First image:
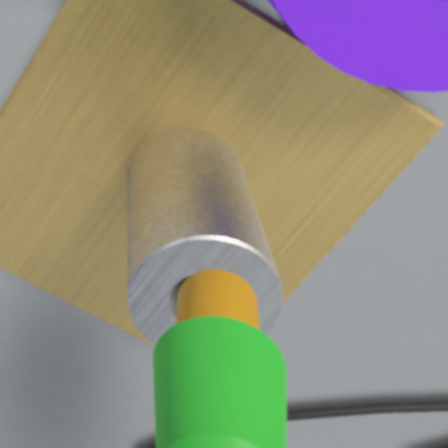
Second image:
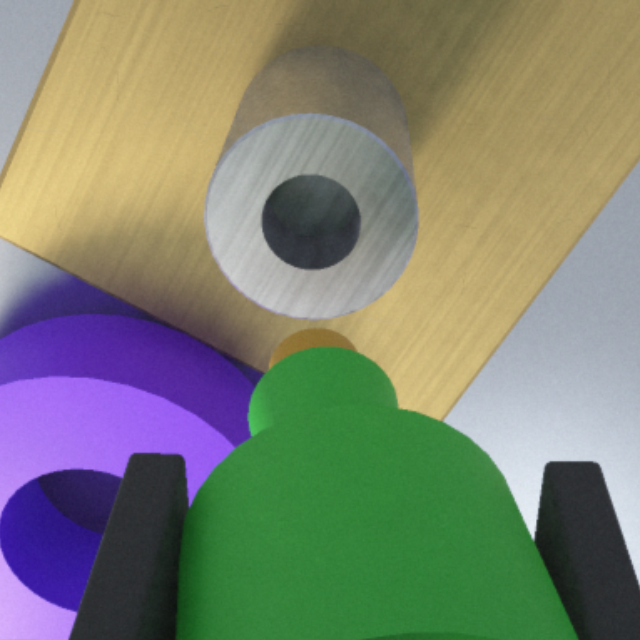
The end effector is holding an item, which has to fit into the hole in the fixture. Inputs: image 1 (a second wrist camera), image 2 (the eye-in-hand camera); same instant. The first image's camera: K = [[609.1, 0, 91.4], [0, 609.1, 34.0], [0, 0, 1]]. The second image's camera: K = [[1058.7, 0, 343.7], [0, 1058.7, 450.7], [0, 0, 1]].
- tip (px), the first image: x=217, y=298
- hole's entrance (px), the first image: x=205, y=301
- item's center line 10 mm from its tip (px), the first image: x=218, y=362
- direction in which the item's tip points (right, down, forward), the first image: [0.18, -0.35, 0.92]
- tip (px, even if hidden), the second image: x=314, y=368
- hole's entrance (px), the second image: x=311, y=223
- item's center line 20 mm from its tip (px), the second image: x=333, y=462
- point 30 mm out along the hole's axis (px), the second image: x=297, y=340
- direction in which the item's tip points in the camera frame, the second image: [-0.11, -0.51, 0.85]
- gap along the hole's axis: 13 mm
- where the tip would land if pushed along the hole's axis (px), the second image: x=318, y=319
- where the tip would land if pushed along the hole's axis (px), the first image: x=205, y=238

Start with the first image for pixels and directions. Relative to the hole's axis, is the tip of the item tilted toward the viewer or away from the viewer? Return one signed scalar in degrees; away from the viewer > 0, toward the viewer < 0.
-0.3

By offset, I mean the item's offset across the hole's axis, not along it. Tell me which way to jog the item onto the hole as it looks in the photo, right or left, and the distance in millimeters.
Left, 2 millimeters

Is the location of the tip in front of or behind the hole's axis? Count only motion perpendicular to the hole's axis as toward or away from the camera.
in front

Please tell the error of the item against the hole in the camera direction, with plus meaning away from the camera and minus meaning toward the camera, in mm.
-12 mm
